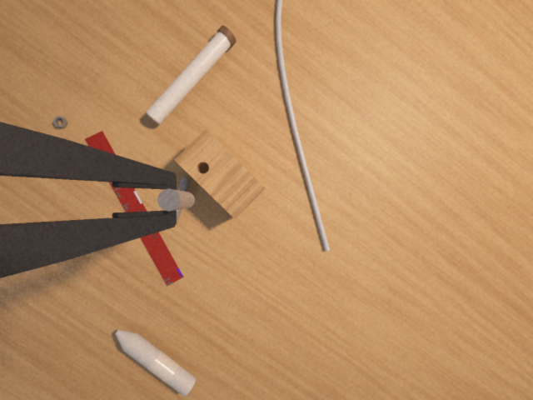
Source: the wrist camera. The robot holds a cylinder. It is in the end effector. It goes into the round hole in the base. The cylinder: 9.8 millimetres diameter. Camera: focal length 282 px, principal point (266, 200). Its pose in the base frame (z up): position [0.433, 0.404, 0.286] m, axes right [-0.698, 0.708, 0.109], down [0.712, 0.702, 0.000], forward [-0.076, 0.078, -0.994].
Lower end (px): (186, 200)
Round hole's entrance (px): (203, 167)
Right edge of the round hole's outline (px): (209, 167)
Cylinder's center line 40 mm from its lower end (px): (171, 199)
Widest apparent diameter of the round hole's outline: 12 px
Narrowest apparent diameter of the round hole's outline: 12 px
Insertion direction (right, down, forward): [-0.11, 0.00, 0.99]
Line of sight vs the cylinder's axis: 9°
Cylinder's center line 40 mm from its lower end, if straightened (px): (171, 200)
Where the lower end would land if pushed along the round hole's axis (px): (201, 200)
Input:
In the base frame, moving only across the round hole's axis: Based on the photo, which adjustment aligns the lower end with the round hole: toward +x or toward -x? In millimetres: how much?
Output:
-x, 20.8 mm
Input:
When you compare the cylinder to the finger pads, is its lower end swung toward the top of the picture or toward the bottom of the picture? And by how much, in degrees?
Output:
0°
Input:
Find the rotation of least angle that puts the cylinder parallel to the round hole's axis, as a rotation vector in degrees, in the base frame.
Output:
[0, 0, 0]
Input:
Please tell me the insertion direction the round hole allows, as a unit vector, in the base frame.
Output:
[0.00, 0.00, -1.00]
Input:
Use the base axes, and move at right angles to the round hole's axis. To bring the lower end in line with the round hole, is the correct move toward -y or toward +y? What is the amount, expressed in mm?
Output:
-y, 18.2 mm
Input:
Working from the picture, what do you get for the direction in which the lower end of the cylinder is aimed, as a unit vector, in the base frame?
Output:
[0.00, 0.00, -1.00]
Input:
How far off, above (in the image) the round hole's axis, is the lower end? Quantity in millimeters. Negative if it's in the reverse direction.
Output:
-27.5
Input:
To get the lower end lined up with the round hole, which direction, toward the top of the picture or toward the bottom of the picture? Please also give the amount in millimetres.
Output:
Up, 27.5 mm
